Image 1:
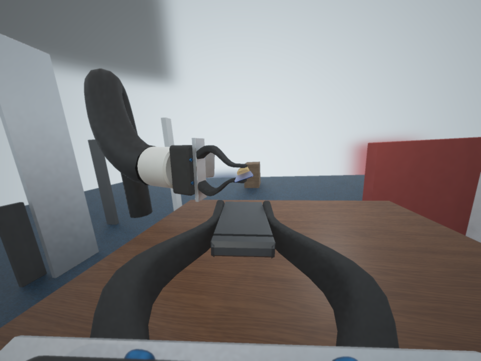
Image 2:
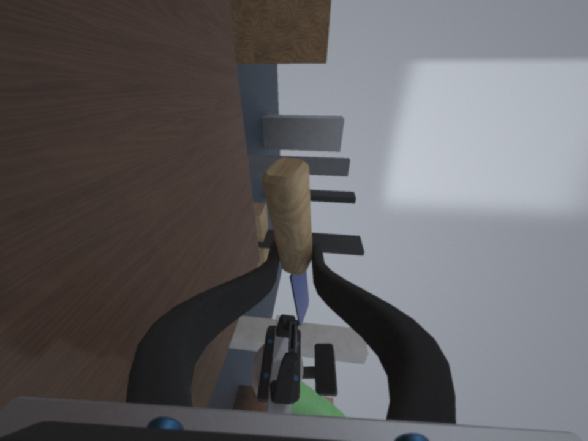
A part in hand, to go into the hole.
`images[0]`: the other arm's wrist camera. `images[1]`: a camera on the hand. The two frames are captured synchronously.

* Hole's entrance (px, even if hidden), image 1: (243, 206)
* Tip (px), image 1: (243, 179)
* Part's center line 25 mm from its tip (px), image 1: (243, 176)
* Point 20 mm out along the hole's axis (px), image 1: (243, 197)
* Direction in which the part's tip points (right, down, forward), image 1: [-0.02, 0.12, -0.99]
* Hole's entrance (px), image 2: (292, 335)
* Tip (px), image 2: (304, 316)
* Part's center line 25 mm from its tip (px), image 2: (302, 300)
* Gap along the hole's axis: 43.1 mm
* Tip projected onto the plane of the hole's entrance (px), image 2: (304, 335)
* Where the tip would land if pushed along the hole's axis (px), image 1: (243, 190)
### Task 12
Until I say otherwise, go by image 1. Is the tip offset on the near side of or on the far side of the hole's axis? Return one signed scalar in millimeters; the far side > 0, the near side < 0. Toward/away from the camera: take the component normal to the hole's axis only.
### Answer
-10.6
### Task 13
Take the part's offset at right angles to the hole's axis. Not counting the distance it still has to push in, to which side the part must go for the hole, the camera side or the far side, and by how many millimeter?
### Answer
To the far side, 10.6 mm.
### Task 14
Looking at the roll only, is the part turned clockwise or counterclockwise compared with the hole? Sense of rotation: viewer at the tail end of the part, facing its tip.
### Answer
Clockwise
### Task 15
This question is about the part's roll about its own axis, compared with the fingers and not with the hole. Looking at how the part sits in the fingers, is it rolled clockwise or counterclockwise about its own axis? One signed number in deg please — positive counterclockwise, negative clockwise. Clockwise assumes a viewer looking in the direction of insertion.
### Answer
-20
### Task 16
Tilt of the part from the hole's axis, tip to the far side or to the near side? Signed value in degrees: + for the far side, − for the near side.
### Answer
-4
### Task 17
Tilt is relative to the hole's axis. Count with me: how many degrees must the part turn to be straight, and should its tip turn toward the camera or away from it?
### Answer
4 degrees, away from the camera.
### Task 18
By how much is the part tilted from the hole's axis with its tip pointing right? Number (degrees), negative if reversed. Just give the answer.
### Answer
0
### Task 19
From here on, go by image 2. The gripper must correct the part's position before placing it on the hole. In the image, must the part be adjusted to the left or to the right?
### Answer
To the left
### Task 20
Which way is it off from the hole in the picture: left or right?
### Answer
Right
